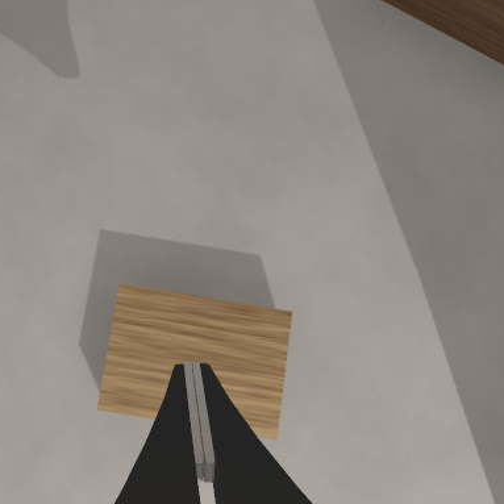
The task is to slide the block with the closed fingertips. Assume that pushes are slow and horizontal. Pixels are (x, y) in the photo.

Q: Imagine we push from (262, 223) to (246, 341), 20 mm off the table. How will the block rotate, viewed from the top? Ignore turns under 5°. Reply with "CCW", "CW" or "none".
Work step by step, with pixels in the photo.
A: In the photo, it goes mostly down.
The center of mass is at (193, 357).
The push's line passes right of the center of mass.
Pushing down, right of the center of mass, turns it clockwise.
Answer: CW
